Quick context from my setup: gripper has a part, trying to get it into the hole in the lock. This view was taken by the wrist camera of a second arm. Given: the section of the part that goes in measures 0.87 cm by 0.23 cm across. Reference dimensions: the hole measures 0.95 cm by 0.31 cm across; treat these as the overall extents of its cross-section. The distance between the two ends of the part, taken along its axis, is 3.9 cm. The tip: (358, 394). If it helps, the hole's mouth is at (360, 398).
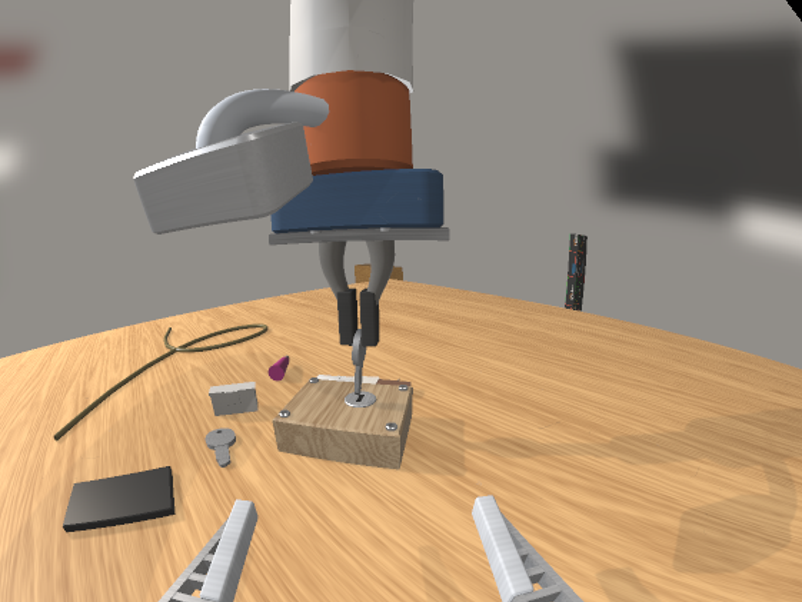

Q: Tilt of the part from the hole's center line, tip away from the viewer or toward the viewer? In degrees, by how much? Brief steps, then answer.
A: If it were straight, the part would be seen about 62° from end-on
It's seen about 62° from end-on
Its upper end leans 62 - 62 = 0°
=> 0 deg
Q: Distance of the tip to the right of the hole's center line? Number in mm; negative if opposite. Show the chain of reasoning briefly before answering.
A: Tip at (358, 394), hole at (360, 398)
Gap along the axis ≈ 4.8 mm
Pushed straight in, it lands at (358, 401)
Its miss has a component of 2.1 px to the left
Scale that way ≈ 1.71 px/mm
Offset = 2.1 / 1.71 = 1.2 mm
=> -1.2
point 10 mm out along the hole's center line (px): (359, 383)
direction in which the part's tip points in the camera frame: [-0.05, 0.95, 0.30]
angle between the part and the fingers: 5 deg
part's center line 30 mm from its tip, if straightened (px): (355, 344)
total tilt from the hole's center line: 4 deg
